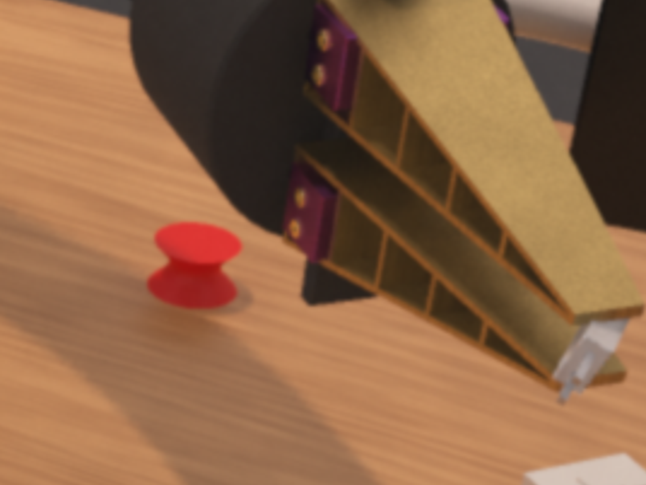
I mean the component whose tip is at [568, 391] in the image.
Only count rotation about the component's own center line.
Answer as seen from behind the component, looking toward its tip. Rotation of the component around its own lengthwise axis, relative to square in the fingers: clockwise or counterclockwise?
Counterclockwise
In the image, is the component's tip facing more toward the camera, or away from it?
Toward
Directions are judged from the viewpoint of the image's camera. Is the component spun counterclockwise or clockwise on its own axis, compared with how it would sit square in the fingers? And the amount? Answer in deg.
20 degrees clockwise
